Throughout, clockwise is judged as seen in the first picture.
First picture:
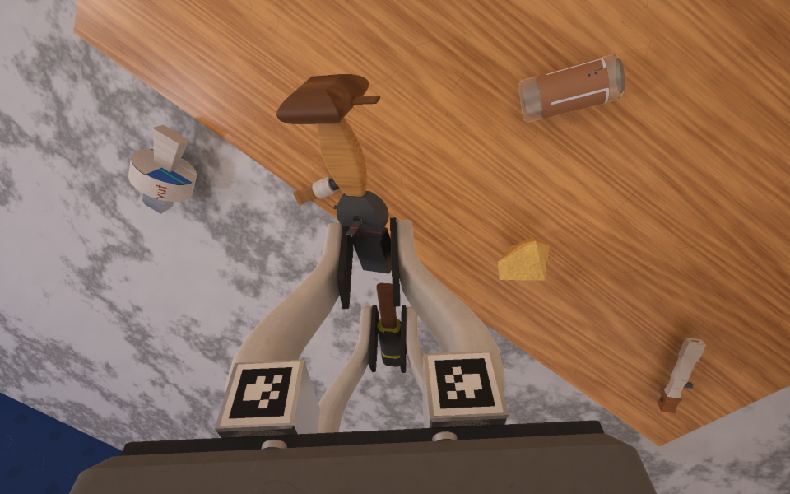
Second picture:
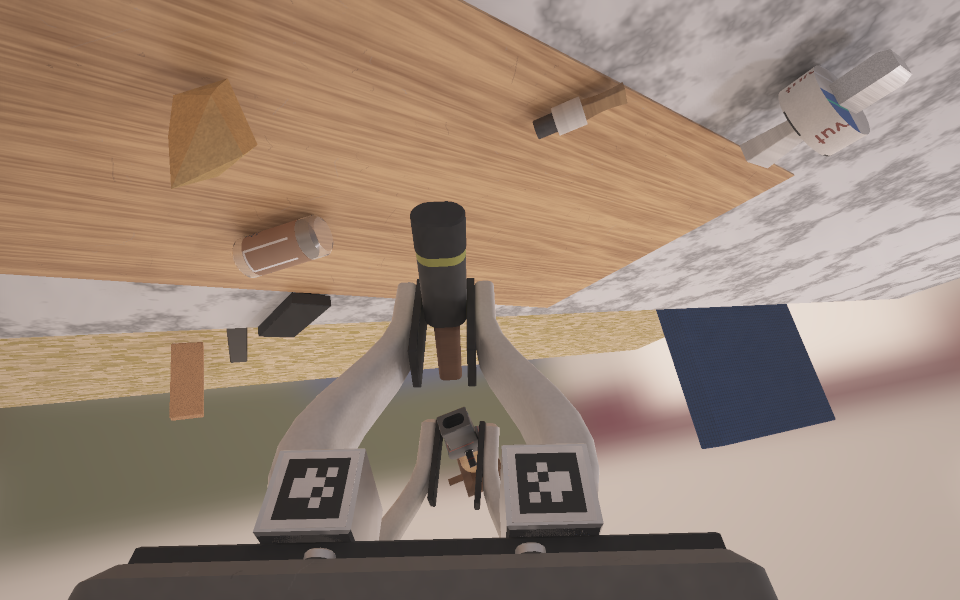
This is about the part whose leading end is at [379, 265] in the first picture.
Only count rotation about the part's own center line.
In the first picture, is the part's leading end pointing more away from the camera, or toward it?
Away

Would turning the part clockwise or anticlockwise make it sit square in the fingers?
Anticlockwise
